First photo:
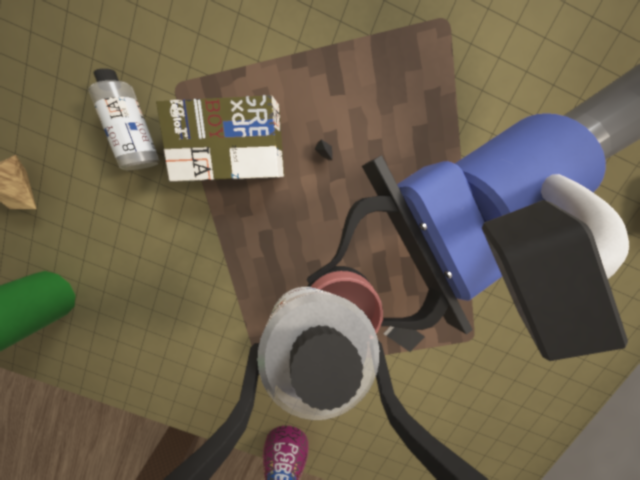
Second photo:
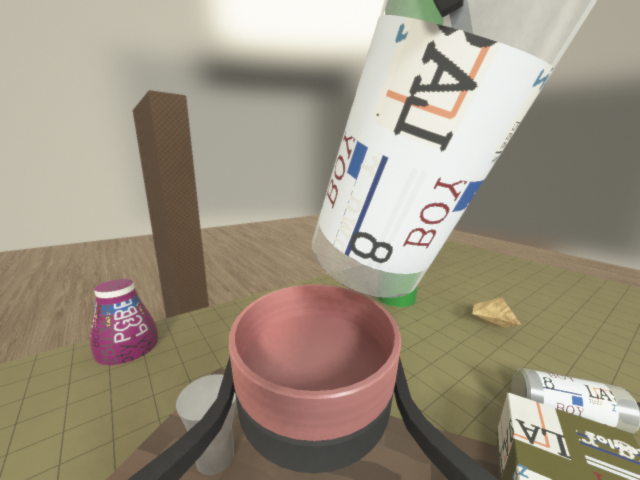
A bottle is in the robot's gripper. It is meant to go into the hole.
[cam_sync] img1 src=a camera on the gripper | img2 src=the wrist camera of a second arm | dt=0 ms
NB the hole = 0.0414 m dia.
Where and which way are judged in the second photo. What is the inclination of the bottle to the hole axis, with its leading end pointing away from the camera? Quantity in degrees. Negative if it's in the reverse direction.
12.0

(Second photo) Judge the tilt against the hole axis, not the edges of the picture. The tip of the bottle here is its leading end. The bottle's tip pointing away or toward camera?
away

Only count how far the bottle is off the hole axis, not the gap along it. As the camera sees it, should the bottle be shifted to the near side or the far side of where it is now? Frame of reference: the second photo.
the near side

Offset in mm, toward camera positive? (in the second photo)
-18.1 mm

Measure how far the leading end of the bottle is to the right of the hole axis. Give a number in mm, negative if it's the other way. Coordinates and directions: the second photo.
12.8

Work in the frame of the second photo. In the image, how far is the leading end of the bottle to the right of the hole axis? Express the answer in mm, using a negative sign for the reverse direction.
12.8

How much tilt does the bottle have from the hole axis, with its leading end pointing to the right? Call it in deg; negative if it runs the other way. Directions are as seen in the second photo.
-15.0

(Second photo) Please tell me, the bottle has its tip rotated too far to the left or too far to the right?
Too far to the left.

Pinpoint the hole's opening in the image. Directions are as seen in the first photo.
(343, 316)

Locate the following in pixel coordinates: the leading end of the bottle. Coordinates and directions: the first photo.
(304, 320)

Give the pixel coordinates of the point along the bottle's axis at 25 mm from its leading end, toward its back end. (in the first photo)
(308, 328)

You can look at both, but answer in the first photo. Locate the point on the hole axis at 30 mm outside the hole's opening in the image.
(352, 345)

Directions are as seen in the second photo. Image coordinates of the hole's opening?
(315, 325)

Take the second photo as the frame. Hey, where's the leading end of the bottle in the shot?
(363, 260)

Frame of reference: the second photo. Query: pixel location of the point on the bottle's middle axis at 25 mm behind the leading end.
(396, 187)

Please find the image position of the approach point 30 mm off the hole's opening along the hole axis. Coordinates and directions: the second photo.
(316, 216)

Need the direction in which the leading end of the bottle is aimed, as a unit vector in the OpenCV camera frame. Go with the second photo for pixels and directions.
[-0.26, 0.78, 0.57]

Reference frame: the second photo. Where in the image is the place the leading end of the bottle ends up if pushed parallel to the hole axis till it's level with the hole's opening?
(361, 292)

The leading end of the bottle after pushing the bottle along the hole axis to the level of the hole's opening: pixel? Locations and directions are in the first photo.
(304, 310)
